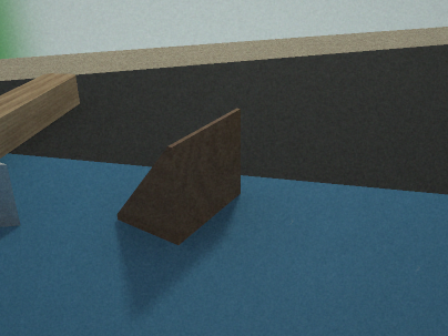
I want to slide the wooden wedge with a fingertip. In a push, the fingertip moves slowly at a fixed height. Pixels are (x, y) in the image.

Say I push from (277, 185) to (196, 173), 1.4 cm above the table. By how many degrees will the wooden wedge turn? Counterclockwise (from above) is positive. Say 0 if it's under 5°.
43
